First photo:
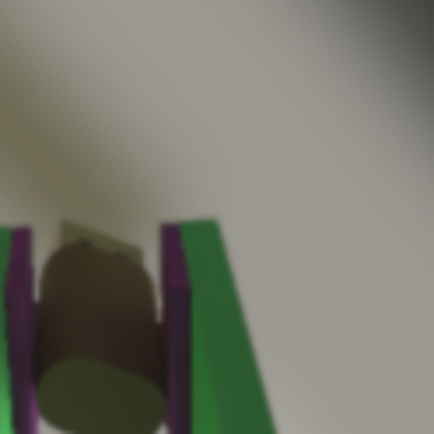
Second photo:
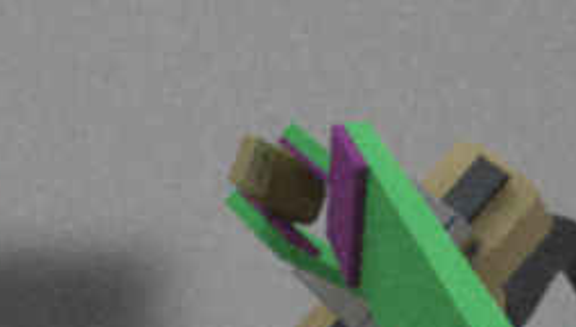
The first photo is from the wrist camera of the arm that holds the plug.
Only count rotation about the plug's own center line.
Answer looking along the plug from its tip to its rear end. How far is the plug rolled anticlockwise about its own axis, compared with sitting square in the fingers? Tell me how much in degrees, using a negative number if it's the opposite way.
25
